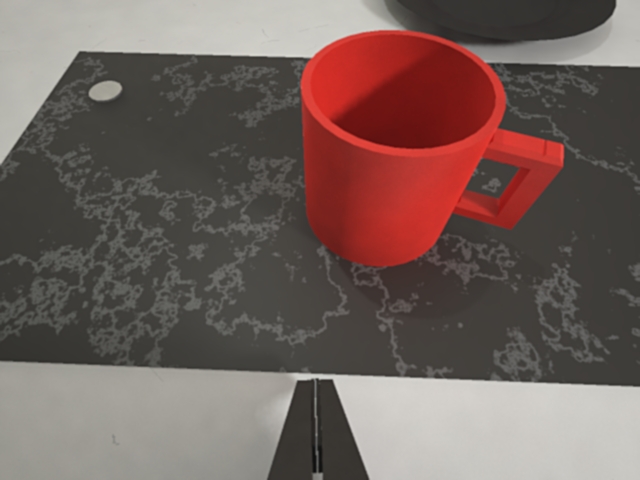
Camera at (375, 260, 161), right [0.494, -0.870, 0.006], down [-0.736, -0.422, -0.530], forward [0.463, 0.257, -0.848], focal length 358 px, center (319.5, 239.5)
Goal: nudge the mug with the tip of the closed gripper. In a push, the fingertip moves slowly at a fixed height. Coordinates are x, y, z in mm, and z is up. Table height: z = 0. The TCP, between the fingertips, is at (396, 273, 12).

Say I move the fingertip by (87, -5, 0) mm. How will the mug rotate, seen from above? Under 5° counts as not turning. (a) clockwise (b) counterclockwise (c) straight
b
